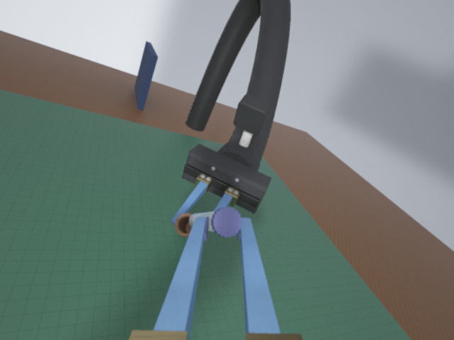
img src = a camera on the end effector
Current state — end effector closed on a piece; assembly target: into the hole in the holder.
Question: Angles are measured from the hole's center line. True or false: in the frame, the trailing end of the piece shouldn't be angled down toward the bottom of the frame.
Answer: True
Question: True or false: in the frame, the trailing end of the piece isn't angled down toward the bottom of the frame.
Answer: False
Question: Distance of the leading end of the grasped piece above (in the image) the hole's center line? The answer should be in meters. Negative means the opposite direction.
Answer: 0.0033
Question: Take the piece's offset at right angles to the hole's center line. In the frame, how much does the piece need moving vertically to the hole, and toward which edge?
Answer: 3.3 mm, toward the bottom edge
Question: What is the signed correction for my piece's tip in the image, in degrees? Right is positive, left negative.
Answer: 17°
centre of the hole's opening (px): (186, 224)
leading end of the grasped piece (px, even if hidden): (195, 220)
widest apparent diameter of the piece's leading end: 13 px
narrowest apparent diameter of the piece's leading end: 13 px
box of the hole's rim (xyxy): [178, 216, 194, 233]
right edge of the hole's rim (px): (194, 224)
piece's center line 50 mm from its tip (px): (207, 221)
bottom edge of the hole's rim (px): (185, 233)
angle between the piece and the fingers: 36 degrees
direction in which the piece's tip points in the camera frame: [-0.29, 0.18, 0.94]
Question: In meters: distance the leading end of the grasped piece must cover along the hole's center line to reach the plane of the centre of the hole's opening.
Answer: Hard to tell from nearly end-on: roughly 0.0000 to 0.0140 m. A look from the side would settle it.
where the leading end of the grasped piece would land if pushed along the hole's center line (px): (196, 221)
